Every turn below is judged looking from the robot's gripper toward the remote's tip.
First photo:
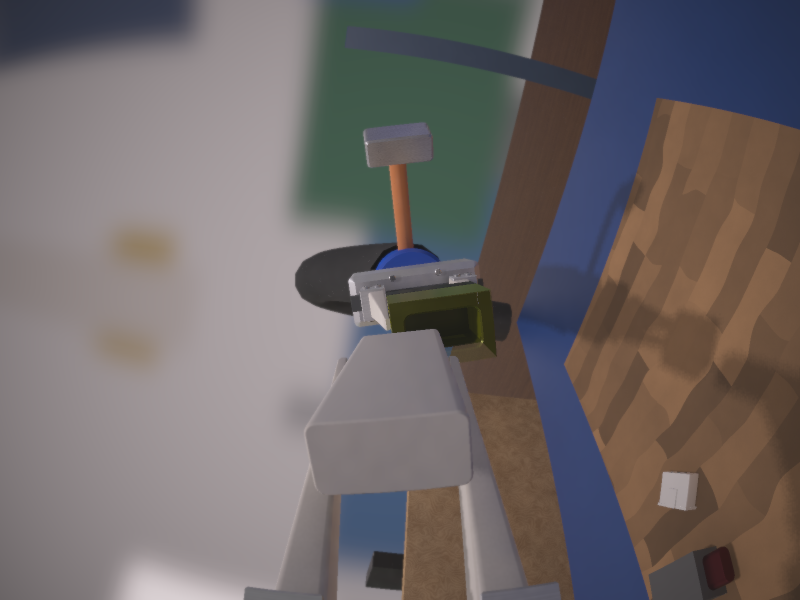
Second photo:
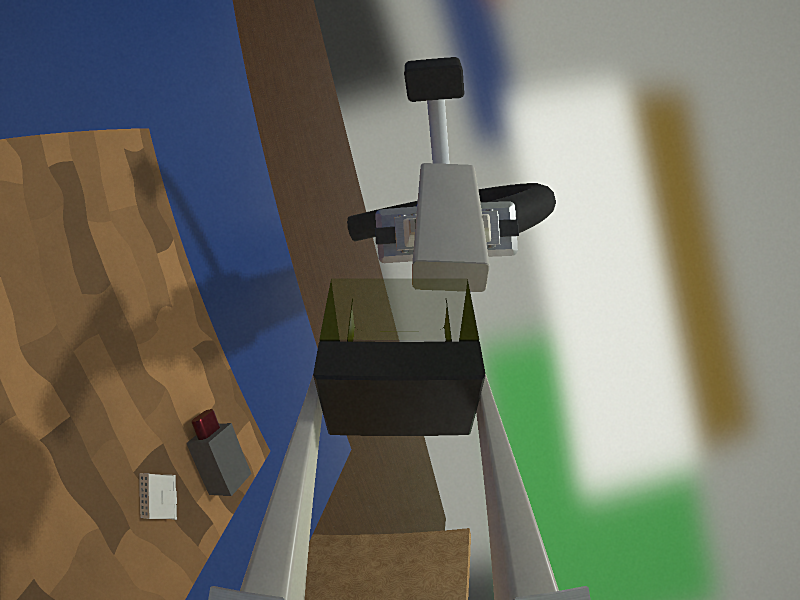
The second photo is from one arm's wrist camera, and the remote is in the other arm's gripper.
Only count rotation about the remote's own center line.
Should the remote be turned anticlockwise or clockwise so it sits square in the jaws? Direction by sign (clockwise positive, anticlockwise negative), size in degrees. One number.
6

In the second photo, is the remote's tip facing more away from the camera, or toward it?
Toward
